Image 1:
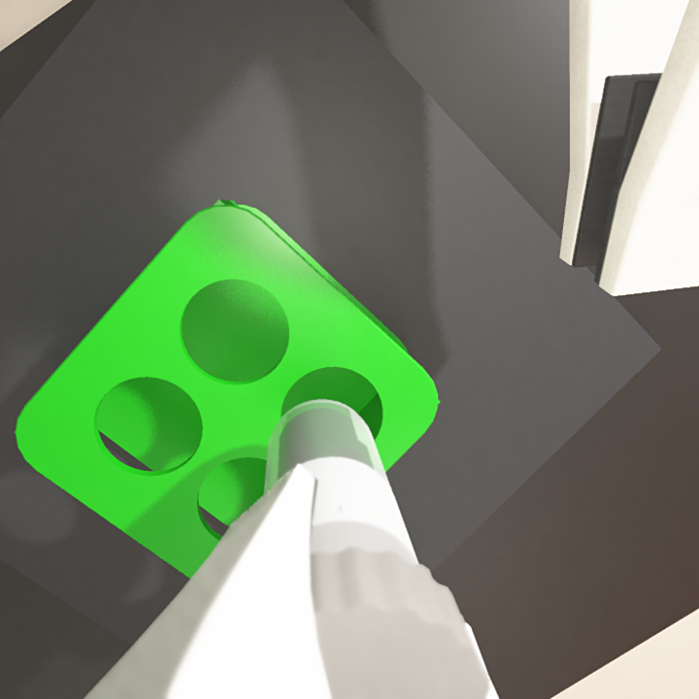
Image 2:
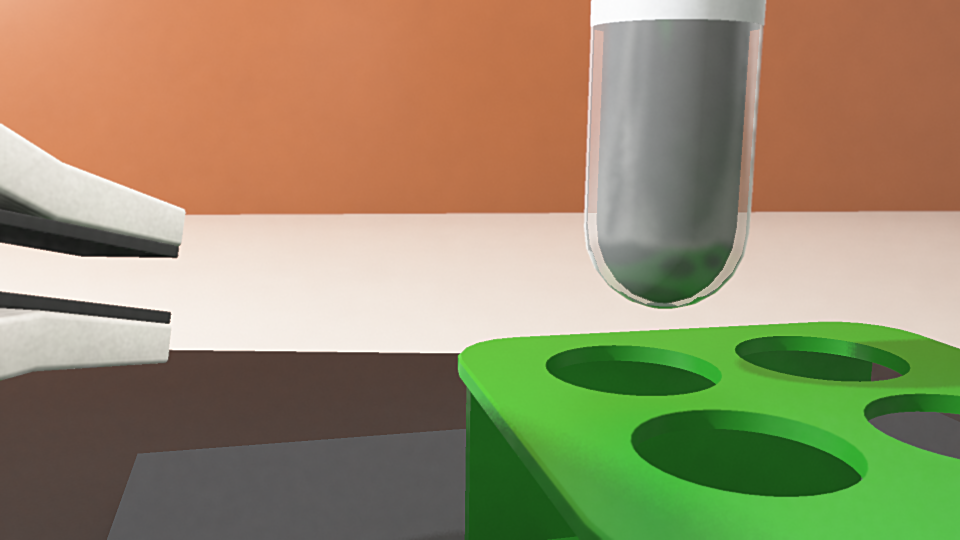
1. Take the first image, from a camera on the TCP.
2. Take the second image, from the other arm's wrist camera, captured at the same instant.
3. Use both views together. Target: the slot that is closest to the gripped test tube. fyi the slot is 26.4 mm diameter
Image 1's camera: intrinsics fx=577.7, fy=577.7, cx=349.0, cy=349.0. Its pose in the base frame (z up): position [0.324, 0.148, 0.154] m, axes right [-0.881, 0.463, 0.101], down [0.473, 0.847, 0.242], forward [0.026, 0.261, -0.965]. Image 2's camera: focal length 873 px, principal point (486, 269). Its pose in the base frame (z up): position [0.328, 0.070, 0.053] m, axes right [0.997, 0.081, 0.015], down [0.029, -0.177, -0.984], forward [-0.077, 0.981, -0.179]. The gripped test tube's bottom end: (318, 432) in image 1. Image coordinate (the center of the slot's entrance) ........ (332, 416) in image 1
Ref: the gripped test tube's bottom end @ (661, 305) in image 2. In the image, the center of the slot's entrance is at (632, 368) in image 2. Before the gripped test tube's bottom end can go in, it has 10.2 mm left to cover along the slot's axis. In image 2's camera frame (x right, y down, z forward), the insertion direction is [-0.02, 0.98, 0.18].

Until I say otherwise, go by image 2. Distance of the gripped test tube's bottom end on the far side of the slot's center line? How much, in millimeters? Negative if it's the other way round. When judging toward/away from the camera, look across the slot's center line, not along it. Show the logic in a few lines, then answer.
Image 2: tip at (661, 305), slot at (632, 368)
Image 1: tip at (318, 432), slot at (332, 416)
Let g be the gap along the axis, d the offset away from image 2's camera, and s the offset to the right in image 2
s ≈ 3.8 mm
In image 2 it looks 9.4 mm out along the axis: 0.96 g + 0.28 d = 9.4
In image 1 it looks 3.2 mm out along the axis: 0.36 g + 0.92 d + 0.18 s = 3.2
Solving: g = 10.2 mm, d = -1.2 mm
Answer: -1.2
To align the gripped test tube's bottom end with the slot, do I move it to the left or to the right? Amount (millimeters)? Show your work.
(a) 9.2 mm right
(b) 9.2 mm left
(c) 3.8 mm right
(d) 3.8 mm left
Tip at (661, 305), slot at (632, 368)
Gap along the axis ≈ 10.2 mm
Pushed straight in, it lands at (657, 372)
Its miss has a component of 25.7 px to the right
Scale that way ≈ 6.74 px/mm
Offset = 25.7 / 6.74 = 3.8 mm
Answer: d
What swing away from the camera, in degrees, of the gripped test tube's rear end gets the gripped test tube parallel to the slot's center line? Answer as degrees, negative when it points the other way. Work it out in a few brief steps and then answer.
If it were straight, the gripped test tube would be seen about 78° from end-on
It's seen about 78° from end-on
Its rear end leans 78 - 78 = 0°
Answer: 0
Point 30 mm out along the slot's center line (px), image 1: (342, 467)
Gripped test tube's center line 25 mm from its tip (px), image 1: (325, 481)
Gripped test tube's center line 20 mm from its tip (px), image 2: (668, 169)
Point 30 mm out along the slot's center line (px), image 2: (641, 170)
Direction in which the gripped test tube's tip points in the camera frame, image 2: [-0.02, 0.98, 0.18]
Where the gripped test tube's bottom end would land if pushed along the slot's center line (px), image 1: (316, 417)
